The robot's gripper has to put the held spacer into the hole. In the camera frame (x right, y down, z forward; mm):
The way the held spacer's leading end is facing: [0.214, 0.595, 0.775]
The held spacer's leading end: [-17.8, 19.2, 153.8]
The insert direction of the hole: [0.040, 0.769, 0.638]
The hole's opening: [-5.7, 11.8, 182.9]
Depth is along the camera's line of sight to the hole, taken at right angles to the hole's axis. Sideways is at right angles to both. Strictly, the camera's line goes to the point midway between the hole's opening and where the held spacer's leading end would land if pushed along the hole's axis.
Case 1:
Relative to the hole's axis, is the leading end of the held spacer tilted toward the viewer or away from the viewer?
away
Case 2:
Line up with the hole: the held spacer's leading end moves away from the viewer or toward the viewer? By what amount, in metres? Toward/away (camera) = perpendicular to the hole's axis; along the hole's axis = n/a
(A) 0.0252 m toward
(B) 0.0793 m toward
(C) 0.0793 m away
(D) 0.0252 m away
D
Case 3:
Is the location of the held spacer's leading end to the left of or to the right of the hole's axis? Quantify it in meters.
0.0152 m left
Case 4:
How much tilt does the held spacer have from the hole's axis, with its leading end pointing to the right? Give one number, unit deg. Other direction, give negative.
+12
